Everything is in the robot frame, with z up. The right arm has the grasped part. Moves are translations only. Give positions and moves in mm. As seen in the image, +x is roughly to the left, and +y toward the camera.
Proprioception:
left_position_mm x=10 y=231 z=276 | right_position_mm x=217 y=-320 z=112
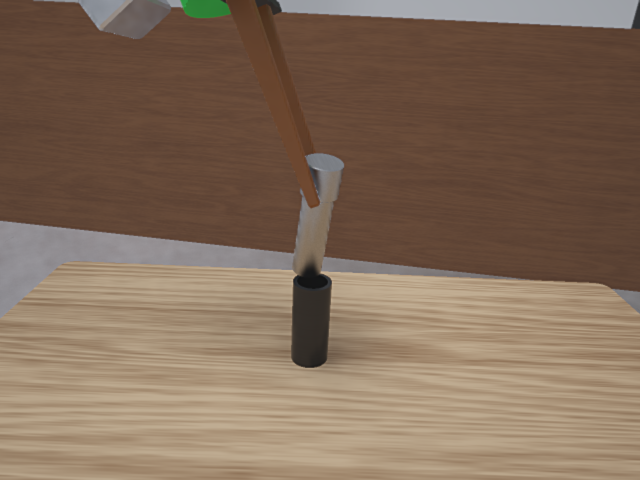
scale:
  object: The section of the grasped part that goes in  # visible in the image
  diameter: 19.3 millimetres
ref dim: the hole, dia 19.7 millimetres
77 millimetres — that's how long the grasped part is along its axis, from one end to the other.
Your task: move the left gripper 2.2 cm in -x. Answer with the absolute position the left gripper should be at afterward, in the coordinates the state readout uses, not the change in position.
x=-12 y=231 z=276
